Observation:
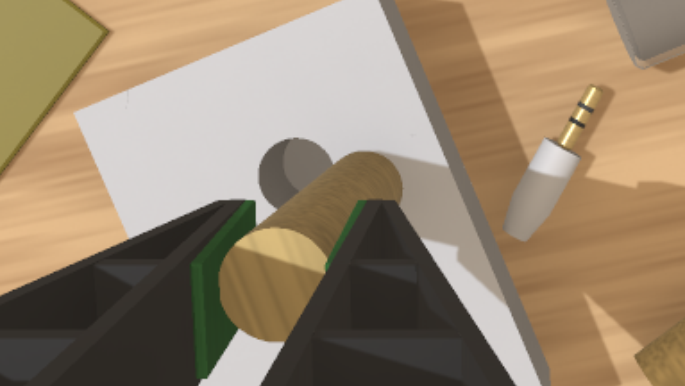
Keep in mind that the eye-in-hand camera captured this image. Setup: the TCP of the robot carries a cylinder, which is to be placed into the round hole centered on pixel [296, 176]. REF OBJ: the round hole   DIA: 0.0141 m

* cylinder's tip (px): (364,188)
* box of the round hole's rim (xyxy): [258, 137, 335, 214]
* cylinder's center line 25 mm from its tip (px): (340,214)
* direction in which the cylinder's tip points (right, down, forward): [0.01, -0.08, 1.00]
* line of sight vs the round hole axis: 14°
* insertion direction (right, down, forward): [0.01, -0.06, 1.00]
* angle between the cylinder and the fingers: 6°

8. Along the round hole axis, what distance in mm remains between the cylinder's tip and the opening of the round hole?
Unclear when looking along the axis: roughly 0 to 6 mm. A look from the side would settle it.
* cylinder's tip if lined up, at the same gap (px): (294,178)
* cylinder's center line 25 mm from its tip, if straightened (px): (342,212)
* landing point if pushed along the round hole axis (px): (366,187)

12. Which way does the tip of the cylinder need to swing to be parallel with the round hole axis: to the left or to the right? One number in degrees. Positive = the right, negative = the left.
0

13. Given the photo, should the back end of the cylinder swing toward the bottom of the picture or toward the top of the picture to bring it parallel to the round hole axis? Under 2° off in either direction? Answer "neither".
neither

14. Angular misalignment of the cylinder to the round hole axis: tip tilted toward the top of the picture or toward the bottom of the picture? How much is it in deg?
1° up

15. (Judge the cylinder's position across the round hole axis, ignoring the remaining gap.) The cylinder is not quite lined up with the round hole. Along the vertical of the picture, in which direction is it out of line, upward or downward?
Downward

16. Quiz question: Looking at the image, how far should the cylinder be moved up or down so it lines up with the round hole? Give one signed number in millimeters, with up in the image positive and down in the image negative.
+1.9 mm
